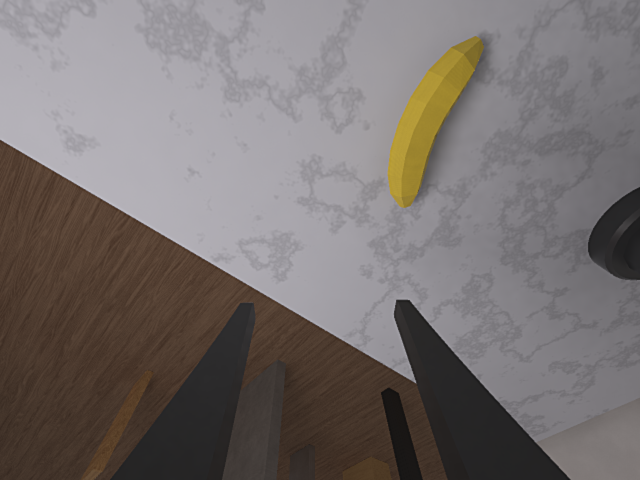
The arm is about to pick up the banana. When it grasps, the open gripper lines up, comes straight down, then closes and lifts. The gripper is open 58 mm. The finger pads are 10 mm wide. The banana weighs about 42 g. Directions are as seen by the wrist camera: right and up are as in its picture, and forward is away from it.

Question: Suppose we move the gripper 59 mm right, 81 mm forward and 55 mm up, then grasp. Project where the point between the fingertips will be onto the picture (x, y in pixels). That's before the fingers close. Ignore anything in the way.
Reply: (407, 202)

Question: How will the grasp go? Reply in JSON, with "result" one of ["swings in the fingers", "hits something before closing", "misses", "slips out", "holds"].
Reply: {"result": "misses"}
